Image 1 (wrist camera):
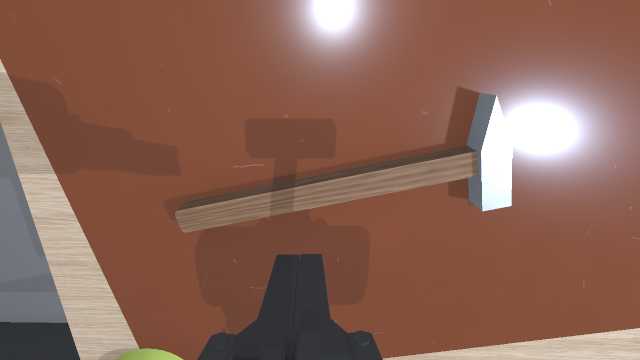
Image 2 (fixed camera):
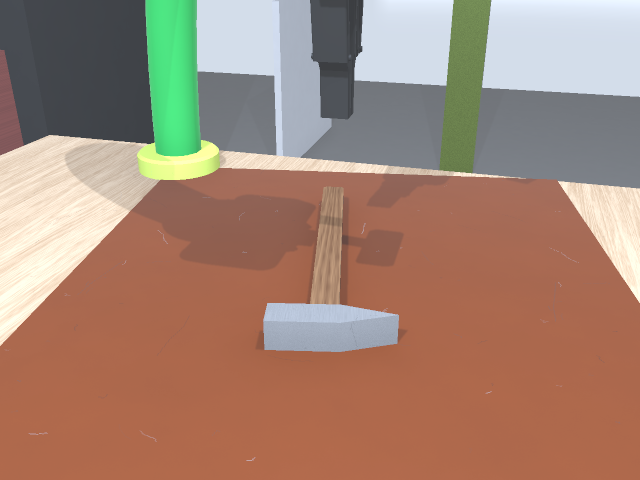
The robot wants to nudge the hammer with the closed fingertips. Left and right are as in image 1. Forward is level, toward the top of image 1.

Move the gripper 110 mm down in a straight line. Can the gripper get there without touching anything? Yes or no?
No
